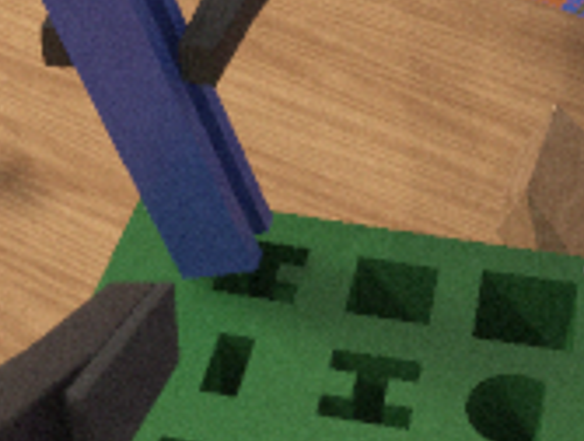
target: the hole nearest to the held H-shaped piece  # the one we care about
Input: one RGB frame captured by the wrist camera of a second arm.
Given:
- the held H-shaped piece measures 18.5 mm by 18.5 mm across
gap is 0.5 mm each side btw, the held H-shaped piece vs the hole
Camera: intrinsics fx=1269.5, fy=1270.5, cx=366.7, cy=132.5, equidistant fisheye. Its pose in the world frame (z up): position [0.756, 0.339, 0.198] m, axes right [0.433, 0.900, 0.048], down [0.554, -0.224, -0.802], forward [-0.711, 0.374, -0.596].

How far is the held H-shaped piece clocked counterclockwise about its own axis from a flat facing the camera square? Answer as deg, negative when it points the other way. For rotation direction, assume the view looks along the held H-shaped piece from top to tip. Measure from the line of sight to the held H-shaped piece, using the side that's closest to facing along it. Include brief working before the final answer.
Across its tip, its midline runs from x=193, y=252 to x=265, y=242
Square to the camera, that would run from x=193, y=265 to x=264, y=230
So it's rolled about 30° clockwise
So: -30
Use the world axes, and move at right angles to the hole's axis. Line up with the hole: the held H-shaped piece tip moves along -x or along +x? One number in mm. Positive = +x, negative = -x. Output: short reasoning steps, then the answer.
Move right ≈ 7.5 mm, along [0.36, 0.93, 0.00]
Move farther from the camera ≈ -1.4 mm, along [-0.93, 0.36, 0.00]
x: 7.5 × 0.36 + -1.4 × -0.93 = 4.0 mm
So: 4.0
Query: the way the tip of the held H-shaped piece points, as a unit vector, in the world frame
[0.19, 0.29, -0.94]
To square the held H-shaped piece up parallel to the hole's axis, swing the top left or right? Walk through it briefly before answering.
Tip at x=228, y=247
50 mm back along its center line: x=144, y=71
If it were straight, that would be at x=224, y=67
The difference has a component of 81.1 px left
At about 4.75 px/mm, that's 81.1 / 4.75 = 17.1 mm
Its top leans asin(17.1 / 50) = 20° that way, so its tip points right
So: right
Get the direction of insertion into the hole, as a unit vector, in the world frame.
[0.00, 0.00, -1.00]
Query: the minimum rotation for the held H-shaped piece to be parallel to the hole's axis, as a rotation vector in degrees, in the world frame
[-17, 11, 0]
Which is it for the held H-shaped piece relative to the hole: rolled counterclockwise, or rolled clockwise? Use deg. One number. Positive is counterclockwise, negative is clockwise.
1
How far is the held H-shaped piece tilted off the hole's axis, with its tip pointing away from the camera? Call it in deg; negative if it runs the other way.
-4
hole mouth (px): x=261, y=269
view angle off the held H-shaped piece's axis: 55 degrees
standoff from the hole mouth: 5.6 mm
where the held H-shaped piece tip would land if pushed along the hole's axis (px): x=229, y=265
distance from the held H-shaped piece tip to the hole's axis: 7.6 mm
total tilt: 20 degrees
